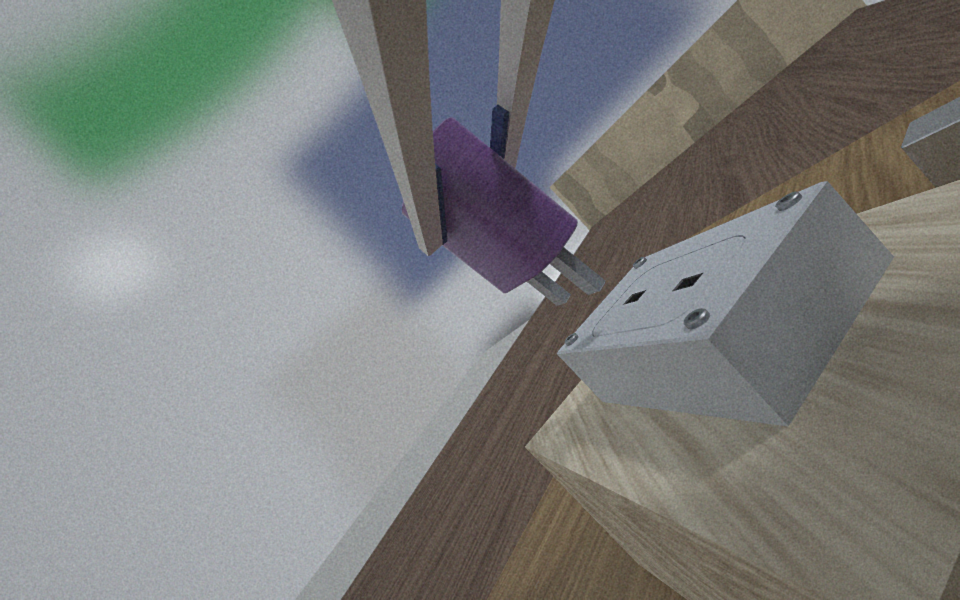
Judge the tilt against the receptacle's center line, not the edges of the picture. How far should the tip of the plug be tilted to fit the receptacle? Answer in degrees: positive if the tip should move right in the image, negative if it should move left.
-7°
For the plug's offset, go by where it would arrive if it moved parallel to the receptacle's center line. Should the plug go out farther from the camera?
No
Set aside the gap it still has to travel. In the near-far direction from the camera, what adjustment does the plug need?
Move it nearer the camera.
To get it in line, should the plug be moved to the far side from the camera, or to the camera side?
To the camera side, 13.0 mm.
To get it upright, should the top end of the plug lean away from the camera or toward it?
away
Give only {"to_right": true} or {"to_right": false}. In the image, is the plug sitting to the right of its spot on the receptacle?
{"to_right": false}
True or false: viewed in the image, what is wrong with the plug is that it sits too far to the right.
False
